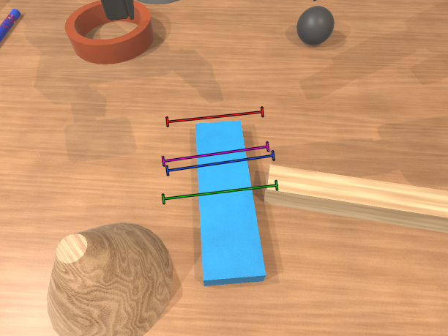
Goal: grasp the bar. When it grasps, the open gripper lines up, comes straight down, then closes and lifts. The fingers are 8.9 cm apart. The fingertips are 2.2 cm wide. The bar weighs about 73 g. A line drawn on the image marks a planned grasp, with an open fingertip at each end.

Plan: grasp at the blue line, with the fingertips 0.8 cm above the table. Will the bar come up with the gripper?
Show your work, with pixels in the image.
Open fingertips: (167, 170) and (273, 155)
Way in: clear.
The fingers overlap it by 0.7 cm from their tips.
Width at the pads: 4.1 cm
Once gripped, the pads press on it head-on.
Weight: about 73 g
Center of mass: (224, 192), 2.7 cm horizontally from the middle of where it's gripped
The pads can hold that.
Answer: Yes.
